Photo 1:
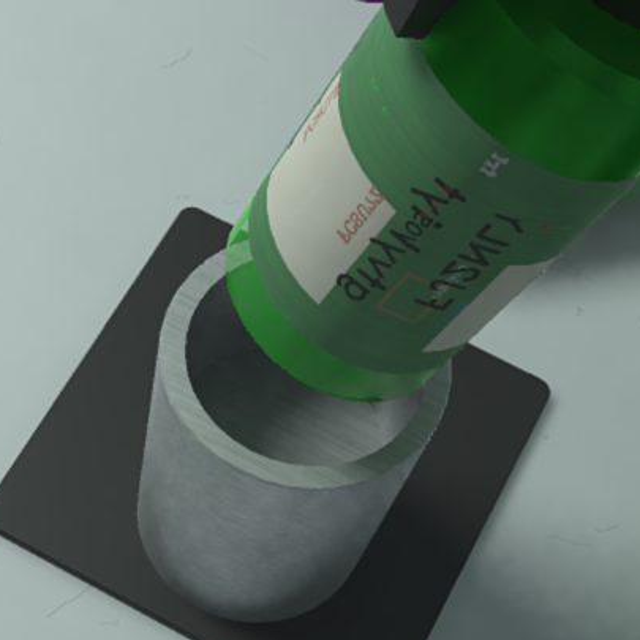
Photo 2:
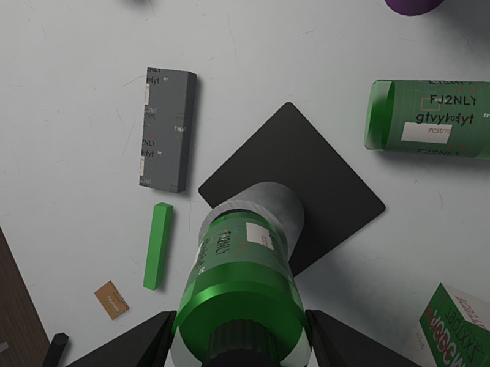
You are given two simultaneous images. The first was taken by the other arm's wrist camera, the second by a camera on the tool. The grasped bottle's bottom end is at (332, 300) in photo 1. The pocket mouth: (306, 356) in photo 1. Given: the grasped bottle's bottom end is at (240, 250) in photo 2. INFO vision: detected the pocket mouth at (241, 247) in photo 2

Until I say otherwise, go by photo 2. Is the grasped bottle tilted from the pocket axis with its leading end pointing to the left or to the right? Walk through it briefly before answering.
Leading end at (240, 250)
50 mm back along its center line: (241, 306)
If it were straight, that would be at (199, 298)
The difference has a component of 39.9 px to the right
At about 2.63 px/mm, that's 39.9 / 2.63 = 15.2 mm
Its back end leans asin(15.2 / 50) = 18° that way, so its leading end points to the left
So: left
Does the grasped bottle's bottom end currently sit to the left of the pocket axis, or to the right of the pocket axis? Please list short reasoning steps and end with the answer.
Leading end at (240, 250), pocket at (241, 247)
Gap along the axis ≈ 12.3 mm
Pushed straight in, it lands at (247, 242)
Its miss has a component of 6.2 px to the right
Scale that way ≈ 1.75 px/mm
Offset = 6.2 / 1.75 = 3.5 mm
So: right
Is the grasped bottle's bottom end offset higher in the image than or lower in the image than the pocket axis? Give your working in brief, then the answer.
Leading end at (240, 250), pocket at (241, 247)
Gap along the axis ≈ 12.3 mm
Pushed straight in, it lands at (247, 242)
Its miss has a component of 4.9 px toward the top of the picture
Scale that way ≈ 1.74 px/mm
Offset = 4.9 / 1.74 = 2.8 mm
So: higher
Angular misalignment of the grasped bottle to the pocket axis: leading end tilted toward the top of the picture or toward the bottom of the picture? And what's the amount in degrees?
2° up
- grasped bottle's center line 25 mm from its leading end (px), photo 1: (411, 207)
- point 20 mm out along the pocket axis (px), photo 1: (327, 293)
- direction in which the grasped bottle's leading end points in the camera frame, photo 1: [-0.35, 0.37, 0.86]
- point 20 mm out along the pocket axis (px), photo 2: (229, 260)
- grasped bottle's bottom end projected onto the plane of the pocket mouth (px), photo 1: (319, 338)
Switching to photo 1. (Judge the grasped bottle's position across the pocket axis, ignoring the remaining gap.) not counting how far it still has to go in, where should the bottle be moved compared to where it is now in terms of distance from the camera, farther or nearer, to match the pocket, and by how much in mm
nearer, 4.4 mm
